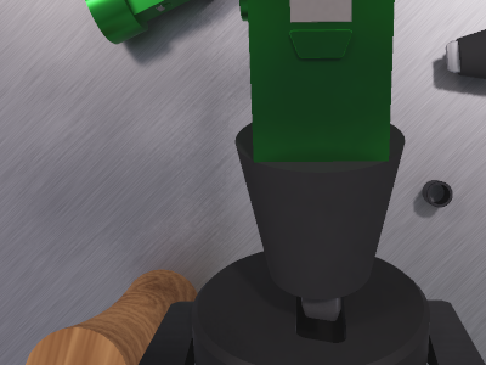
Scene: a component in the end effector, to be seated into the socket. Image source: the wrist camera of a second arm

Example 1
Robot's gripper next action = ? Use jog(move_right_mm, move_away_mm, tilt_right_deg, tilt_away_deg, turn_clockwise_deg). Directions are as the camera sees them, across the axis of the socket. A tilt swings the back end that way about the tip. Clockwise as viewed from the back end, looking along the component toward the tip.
jog(0.0, 0.0, 0, 0, 0)

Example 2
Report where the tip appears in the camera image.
(320, 297)

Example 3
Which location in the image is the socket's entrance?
(320, 309)

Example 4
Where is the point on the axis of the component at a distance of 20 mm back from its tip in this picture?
(319, 185)

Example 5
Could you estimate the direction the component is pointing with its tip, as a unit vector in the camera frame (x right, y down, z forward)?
[0.01, 0.94, 0.34]

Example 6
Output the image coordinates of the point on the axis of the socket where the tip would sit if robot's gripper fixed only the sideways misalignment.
(320, 297)

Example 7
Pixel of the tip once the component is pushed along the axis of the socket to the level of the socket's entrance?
(320, 309)

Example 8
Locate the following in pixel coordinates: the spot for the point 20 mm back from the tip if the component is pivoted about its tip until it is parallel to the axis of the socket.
(319, 185)
